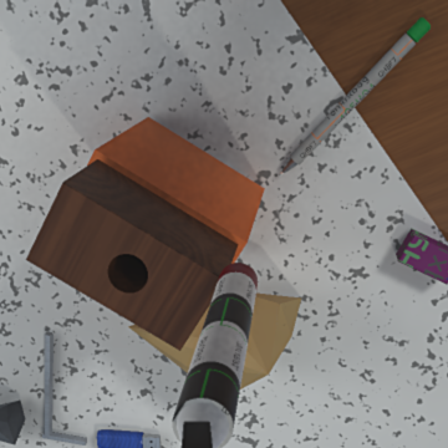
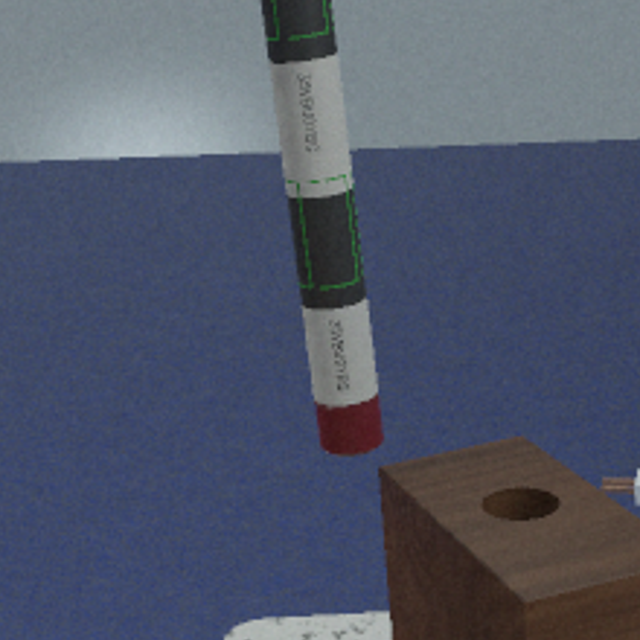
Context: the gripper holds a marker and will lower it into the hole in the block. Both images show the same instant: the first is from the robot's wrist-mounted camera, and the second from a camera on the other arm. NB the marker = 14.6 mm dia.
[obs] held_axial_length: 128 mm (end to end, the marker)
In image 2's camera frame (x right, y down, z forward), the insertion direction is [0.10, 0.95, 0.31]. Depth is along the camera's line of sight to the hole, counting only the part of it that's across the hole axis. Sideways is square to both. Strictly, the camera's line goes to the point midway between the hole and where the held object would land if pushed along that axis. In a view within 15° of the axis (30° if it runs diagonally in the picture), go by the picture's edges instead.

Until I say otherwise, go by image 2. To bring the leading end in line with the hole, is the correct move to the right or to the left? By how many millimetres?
Right, 36 mm
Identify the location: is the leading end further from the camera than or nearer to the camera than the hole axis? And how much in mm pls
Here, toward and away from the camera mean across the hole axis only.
Further, 26 mm
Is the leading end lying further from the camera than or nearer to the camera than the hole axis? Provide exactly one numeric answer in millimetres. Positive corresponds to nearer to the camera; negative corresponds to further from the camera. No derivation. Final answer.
-26
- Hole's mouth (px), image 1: (127, 273)
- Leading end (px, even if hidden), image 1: (238, 280)
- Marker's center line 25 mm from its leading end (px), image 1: (233, 303)
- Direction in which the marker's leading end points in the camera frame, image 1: [0.13, -0.39, 0.91]
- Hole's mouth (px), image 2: (520, 503)
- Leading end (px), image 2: (352, 445)
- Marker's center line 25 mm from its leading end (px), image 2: (339, 342)
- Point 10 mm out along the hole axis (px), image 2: (518, 459)
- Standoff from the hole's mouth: 5 mm
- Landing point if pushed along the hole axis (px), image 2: (354, 464)
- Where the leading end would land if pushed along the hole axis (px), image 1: (239, 276)
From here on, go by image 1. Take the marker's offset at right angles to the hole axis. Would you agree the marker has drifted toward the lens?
Yes
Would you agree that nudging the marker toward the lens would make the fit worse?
Yes
